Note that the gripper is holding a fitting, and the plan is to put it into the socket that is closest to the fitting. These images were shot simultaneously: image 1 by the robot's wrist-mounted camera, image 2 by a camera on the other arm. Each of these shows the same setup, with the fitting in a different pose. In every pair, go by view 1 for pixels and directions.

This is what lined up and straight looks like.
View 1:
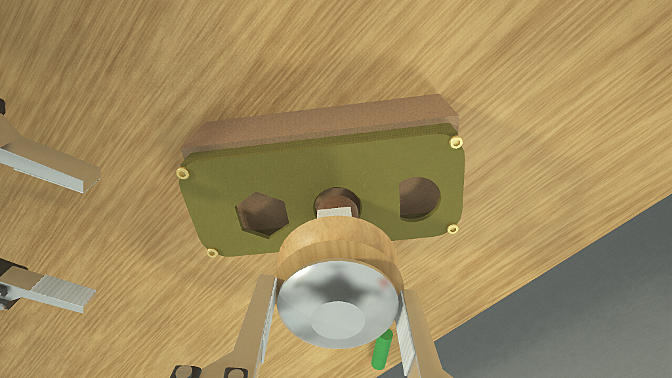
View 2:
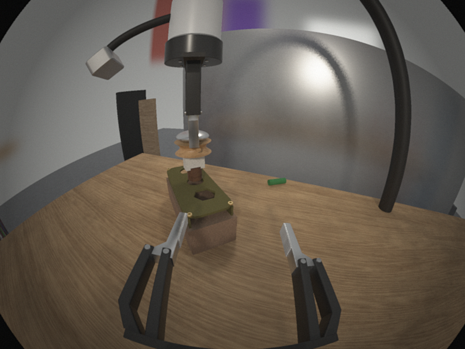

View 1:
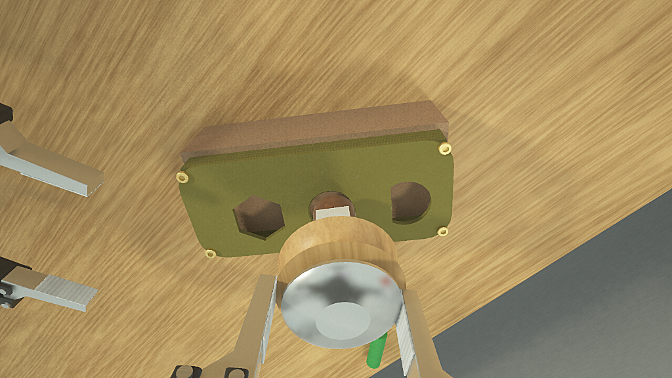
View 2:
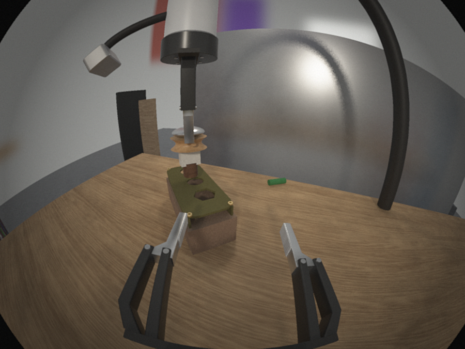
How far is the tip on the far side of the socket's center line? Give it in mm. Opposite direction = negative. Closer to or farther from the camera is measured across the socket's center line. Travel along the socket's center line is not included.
-6.3
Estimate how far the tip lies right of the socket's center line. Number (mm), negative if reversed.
1.4
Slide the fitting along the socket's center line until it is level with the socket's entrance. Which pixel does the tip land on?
[334, 202]
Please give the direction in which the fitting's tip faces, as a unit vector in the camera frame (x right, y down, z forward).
[-0.05, -0.50, 0.86]

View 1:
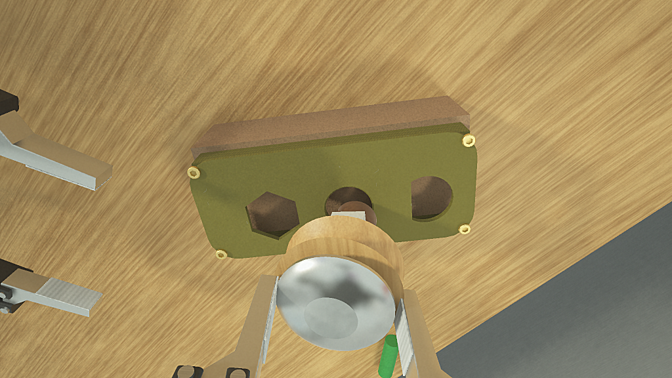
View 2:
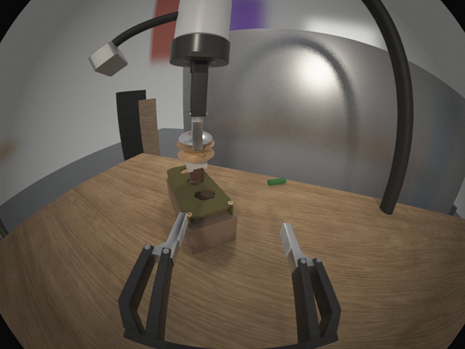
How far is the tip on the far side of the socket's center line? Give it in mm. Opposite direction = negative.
4.7
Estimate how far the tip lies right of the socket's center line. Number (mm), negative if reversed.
3.6
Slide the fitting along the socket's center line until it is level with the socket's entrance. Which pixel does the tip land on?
[355, 214]
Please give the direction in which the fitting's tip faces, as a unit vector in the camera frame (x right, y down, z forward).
[0.17, -0.44, 0.88]
